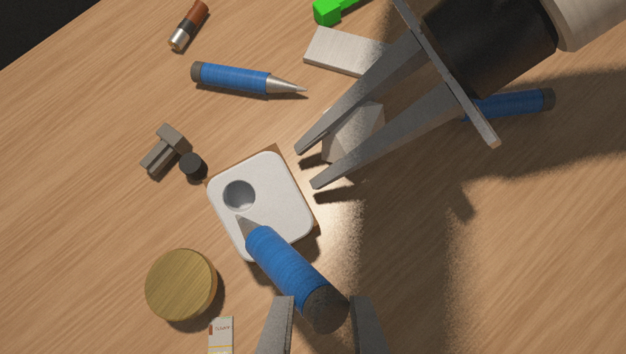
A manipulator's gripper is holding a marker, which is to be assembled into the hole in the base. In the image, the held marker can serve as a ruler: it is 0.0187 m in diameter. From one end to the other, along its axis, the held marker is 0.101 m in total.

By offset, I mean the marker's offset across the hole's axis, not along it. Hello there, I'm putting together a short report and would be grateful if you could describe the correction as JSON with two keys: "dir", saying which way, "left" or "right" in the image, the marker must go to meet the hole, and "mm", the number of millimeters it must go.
{"dir": "right", "mm": 1.4}

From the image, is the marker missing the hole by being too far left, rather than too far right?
Yes

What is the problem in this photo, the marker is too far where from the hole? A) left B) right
A

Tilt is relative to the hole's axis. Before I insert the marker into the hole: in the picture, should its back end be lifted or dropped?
Lifted

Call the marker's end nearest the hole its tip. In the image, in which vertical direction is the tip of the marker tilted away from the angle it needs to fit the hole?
Up

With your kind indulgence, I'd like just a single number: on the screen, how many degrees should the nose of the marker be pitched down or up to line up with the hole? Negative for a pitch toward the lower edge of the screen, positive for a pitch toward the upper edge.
-18°

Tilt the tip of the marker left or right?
Right

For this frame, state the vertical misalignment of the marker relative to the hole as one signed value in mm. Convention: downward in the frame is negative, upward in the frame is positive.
-11.3 mm
